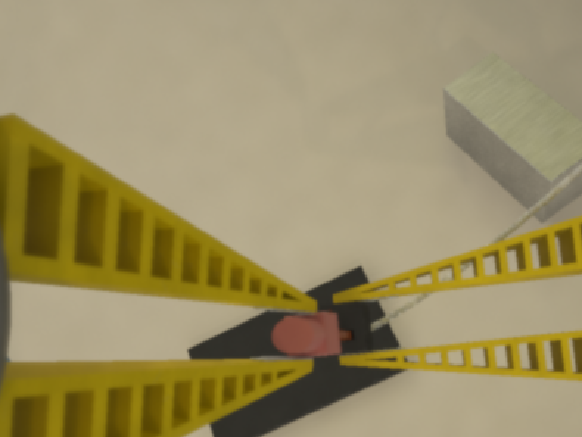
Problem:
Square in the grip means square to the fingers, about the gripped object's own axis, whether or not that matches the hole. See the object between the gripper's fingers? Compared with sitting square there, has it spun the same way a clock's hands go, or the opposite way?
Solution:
It has spun the opposite way to a clock's hands, by 10°.
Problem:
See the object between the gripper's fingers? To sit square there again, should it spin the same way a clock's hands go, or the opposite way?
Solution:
It should spin the same way as a clock's hands, by 10°.
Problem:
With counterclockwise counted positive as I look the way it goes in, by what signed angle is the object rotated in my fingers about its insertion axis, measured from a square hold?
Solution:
10°
